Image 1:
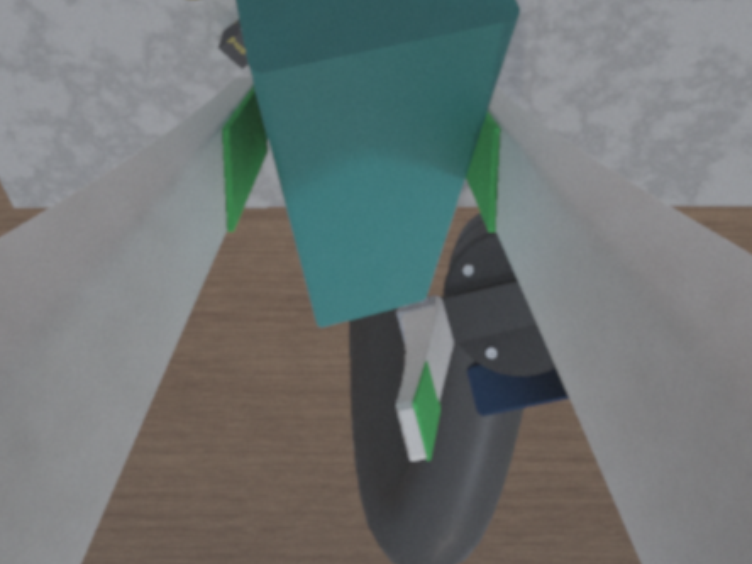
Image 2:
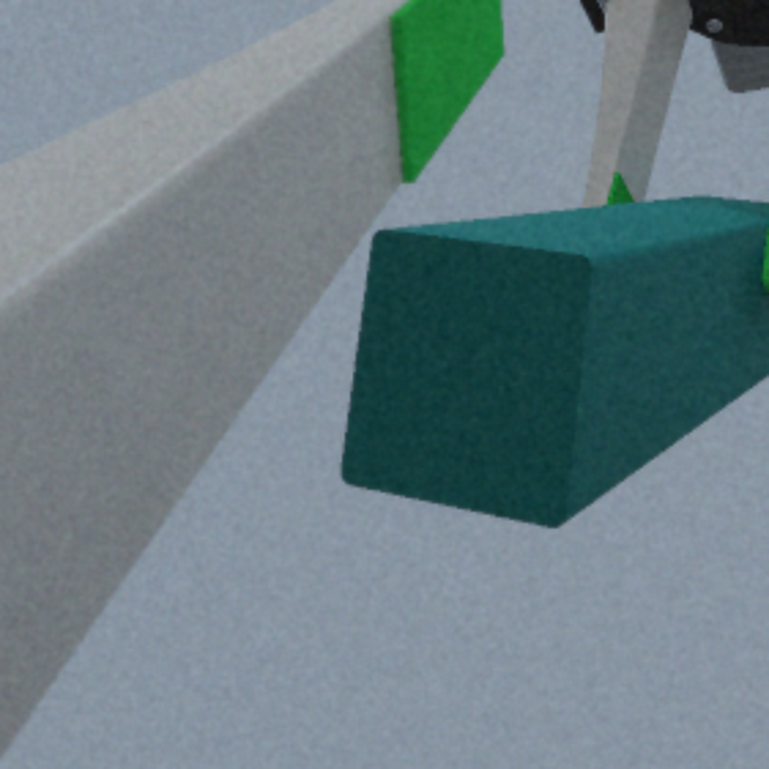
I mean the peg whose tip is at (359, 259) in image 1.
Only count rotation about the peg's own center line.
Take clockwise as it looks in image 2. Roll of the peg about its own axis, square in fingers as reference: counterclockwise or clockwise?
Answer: clockwise
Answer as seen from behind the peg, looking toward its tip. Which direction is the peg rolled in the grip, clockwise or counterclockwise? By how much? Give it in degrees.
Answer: counterclockwise, 14°
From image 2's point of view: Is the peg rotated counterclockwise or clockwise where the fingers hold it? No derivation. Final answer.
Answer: clockwise
